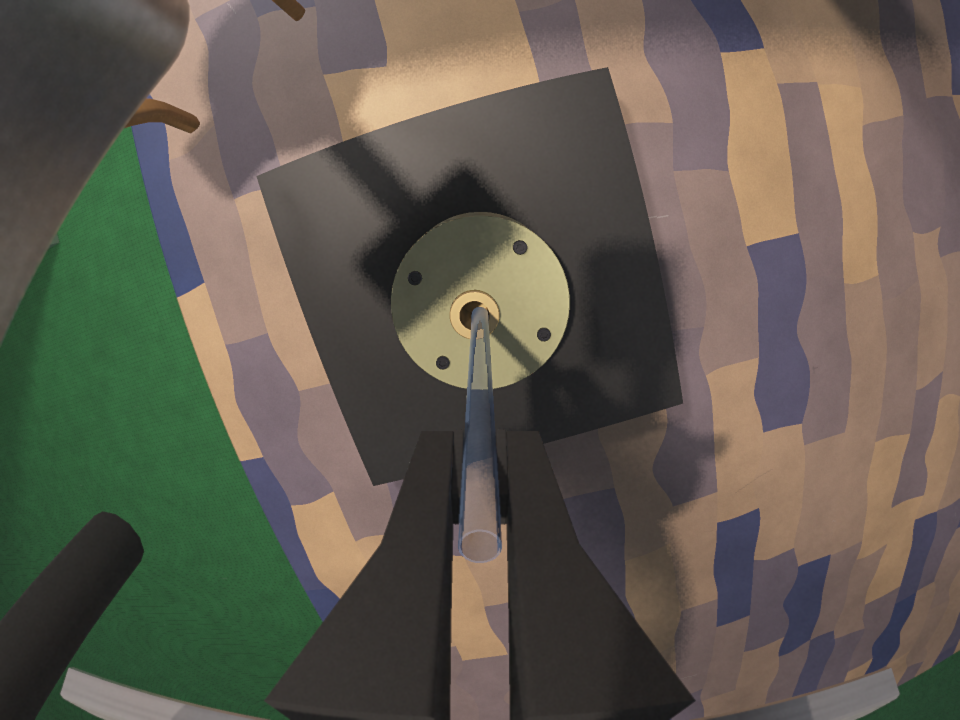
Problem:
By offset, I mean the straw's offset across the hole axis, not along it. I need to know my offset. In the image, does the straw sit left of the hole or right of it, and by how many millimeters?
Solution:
Right of it, 2.2 mm
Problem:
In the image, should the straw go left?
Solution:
Yes
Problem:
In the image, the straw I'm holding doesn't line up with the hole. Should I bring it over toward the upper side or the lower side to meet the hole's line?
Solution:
lower
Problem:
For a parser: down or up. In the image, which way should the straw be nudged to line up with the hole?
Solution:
down
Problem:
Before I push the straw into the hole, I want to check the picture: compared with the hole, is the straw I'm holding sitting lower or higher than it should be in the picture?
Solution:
higher
